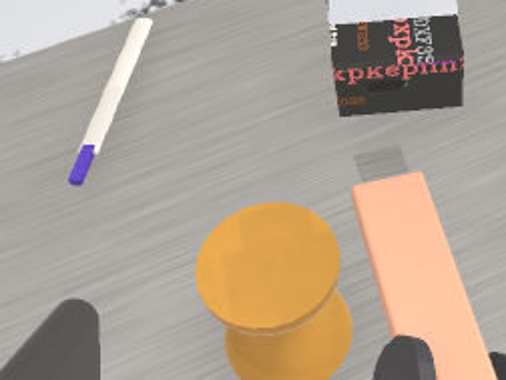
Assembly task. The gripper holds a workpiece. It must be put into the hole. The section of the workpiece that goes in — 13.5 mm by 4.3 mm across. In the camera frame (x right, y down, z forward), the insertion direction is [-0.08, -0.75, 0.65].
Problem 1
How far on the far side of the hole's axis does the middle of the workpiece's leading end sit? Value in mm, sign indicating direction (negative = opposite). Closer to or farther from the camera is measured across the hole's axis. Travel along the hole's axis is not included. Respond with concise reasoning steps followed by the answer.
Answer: Leading end at (376, 153), hole at (384, 87)
Gap along the axis ≈ 26.5 mm
Pushed straight in, it lands at (371, 84)
Its miss has a component of 3.8 px toward the camera
Scale that way ≈ 2.24 px/mm
Offset = 3.8 / 2.24 = 1.7 mm
Answer: -1.7
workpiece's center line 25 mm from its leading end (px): (399, 225)
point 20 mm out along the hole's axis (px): (388, 138)
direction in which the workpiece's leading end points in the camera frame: [-0.26, -0.72, 0.64]
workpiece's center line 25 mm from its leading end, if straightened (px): (381, 229)
